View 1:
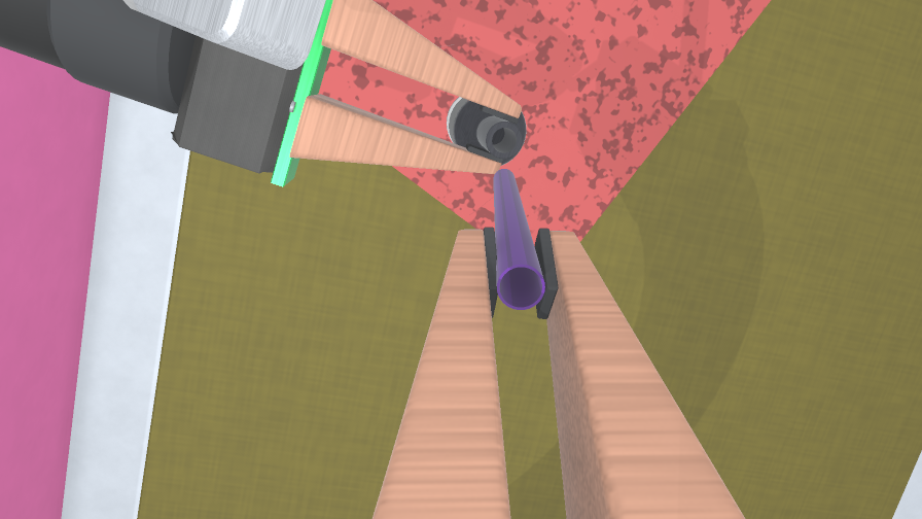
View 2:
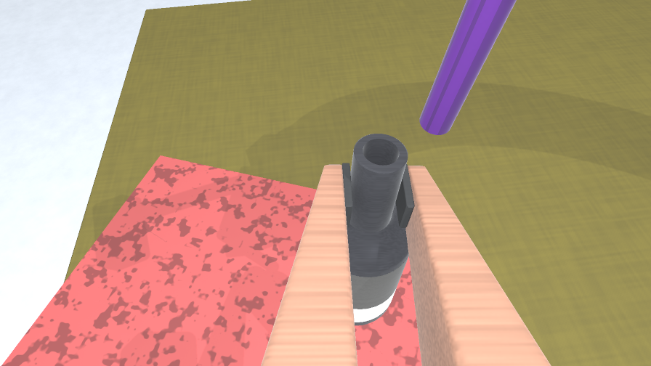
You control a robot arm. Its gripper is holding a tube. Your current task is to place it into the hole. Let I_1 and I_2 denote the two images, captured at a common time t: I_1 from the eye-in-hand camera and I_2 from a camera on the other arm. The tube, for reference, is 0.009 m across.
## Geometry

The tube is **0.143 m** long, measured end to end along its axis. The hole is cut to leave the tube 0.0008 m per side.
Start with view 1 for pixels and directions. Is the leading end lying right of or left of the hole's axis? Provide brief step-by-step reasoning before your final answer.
Leading end at (504, 179), hole at (504, 140)
Gap along the axis ≈ 7.9 mm
Pushed straight in, it lands at (501, 176)
Its miss has a component of 2.6 px left
Scale that way ≈ 2.31 px/mm
Offset = 2.6 / 2.31 = 1.1 mm
=> Left
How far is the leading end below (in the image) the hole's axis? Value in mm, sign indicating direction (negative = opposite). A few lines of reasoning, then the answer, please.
Leading end at (504, 179), hole at (504, 140)
Gap along the axis ≈ 7.9 mm
Pushed straight in, it lands at (501, 176)
Its miss has a component of 35.9 px down in the image
Scale that way ≈ 2.35 px/mm
Offset = 35.9 / 2.35 = 15.3 mm
=> 15.3
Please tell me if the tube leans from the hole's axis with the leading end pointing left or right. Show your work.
Leading end at (504, 179)
50 mm back along its center line: (507, 200)
If it were straight, that would be at (529, 205)
The difference has a component of 21.5 px left
At about 2.91 px/mm, that's 21.5 / 2.91 = 7.4 mm
Its tail end leans asin(7.4 / 50) = 9° that way, so its leading end points right
=> Right
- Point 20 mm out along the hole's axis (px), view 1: (512, 146)
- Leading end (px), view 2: (435, 122)
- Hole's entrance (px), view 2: (380, 151)
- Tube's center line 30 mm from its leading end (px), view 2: (474, 36)
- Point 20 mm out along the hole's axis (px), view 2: (392, 96)
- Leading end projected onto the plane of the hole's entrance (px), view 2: (428, 142)
